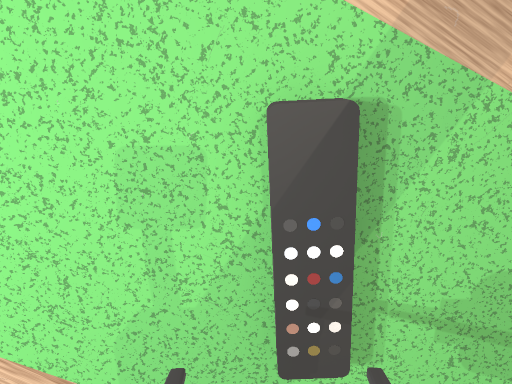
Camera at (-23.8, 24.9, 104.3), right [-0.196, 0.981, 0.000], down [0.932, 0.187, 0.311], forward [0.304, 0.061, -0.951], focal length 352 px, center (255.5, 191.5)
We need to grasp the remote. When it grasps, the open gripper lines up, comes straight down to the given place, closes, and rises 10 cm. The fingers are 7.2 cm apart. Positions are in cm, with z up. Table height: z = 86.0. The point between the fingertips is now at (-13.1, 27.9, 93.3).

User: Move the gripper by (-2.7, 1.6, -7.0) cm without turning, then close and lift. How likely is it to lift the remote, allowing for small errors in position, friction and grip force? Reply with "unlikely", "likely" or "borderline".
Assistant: likely
